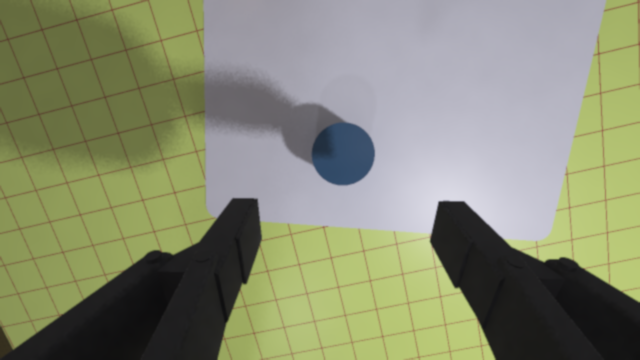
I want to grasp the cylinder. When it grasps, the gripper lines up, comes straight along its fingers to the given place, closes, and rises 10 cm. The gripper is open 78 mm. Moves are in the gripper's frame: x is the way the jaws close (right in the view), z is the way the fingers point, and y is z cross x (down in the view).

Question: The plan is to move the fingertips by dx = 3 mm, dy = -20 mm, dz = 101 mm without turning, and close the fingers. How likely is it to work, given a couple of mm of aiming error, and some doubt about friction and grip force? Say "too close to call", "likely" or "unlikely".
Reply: too close to call

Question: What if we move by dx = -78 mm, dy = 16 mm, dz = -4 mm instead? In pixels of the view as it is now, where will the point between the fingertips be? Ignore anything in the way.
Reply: [179, 251]

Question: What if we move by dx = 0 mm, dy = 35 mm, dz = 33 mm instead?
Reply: [340, 237]

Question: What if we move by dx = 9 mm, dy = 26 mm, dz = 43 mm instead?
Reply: [353, 217]

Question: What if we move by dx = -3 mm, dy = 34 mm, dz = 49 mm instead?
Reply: [334, 221]
